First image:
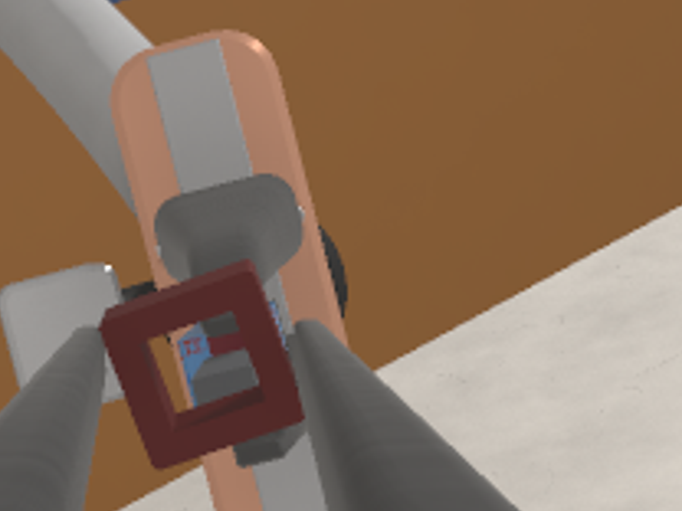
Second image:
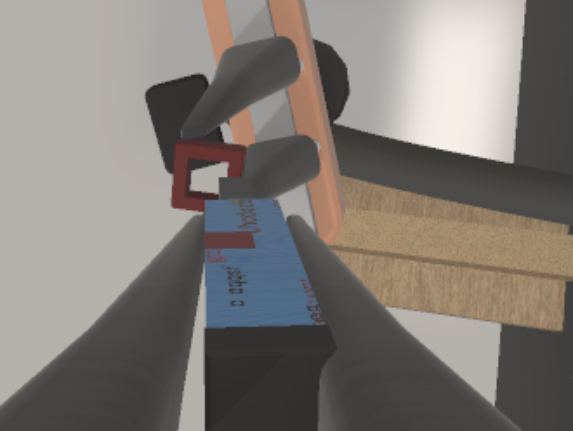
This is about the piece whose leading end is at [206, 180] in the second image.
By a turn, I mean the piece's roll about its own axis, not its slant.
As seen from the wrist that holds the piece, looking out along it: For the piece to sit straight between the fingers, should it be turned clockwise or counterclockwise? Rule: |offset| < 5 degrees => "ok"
clockwise

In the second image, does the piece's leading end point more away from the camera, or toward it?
toward

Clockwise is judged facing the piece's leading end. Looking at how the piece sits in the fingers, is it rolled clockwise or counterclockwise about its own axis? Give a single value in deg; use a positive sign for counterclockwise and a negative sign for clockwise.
-19

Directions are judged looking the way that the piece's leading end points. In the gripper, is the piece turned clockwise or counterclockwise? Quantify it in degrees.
counterclockwise, 19 degrees
